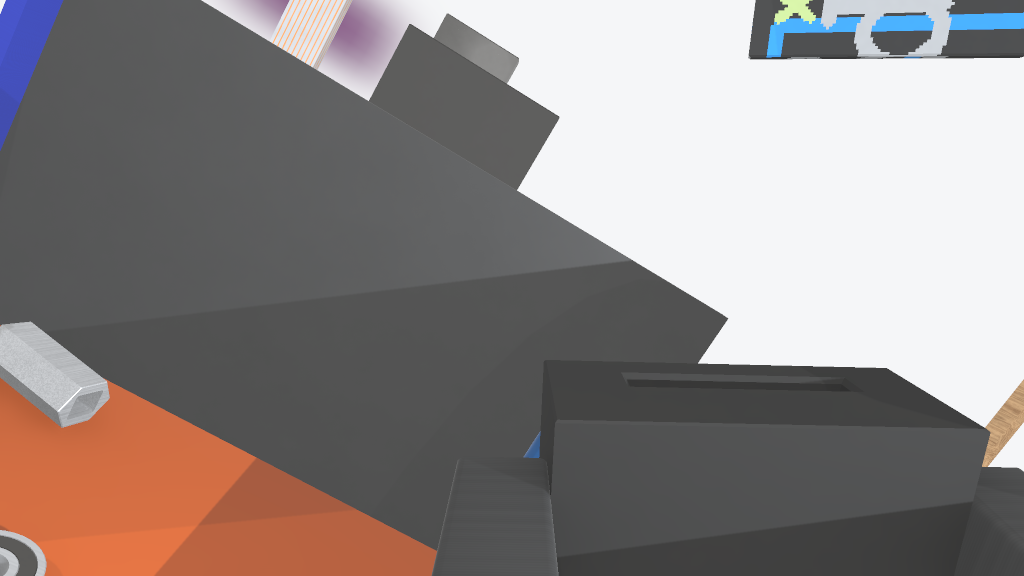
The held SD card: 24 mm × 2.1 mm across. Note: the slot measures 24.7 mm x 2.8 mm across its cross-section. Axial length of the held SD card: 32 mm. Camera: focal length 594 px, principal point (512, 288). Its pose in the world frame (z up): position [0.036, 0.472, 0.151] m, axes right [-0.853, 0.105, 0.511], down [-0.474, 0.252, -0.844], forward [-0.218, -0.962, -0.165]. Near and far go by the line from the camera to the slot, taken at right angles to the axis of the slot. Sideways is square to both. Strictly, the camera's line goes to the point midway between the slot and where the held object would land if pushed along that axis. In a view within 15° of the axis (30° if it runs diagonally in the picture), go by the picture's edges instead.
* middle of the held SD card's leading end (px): (877, 57)
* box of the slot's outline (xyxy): [627, 374, 856, 389]
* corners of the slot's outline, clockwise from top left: (627, 374), (842, 379), (856, 389), (632, 384)
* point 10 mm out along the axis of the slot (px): (751, 295)
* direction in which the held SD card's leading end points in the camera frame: [-0.04, 0.97, 0.25]
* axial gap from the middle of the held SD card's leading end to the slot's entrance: 34.4 mm
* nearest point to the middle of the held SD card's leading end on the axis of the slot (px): (784, 53)
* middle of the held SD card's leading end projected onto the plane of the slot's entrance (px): (821, 380)
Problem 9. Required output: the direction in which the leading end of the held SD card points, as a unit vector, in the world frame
[-0.48, 0.00, -0.88]
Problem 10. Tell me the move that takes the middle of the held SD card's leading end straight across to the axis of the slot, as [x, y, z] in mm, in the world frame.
[8.5, 0.0, -4.7]
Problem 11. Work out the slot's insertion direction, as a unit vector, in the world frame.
[-0.49, 0.00, -0.87]
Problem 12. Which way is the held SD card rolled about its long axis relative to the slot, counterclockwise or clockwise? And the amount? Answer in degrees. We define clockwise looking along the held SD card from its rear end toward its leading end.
clockwise, 21°
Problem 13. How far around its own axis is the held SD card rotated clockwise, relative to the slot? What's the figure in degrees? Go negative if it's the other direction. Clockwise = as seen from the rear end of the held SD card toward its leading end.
21
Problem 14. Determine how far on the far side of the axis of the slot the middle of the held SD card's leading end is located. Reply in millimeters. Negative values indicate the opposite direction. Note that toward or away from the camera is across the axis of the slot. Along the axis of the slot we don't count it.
5.2
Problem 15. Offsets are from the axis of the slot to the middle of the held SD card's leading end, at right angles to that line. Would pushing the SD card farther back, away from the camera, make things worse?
Yes
